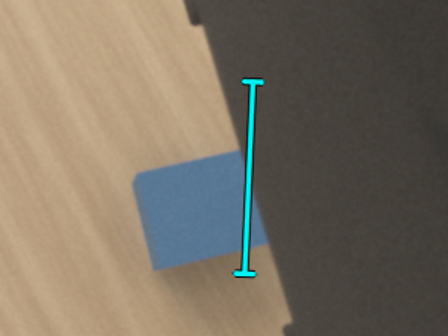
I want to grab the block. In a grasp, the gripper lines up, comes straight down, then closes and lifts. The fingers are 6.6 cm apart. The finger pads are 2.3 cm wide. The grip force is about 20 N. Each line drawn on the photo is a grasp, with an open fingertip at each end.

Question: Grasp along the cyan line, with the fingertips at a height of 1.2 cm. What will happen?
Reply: It's held firmly, and lifts cleanly.
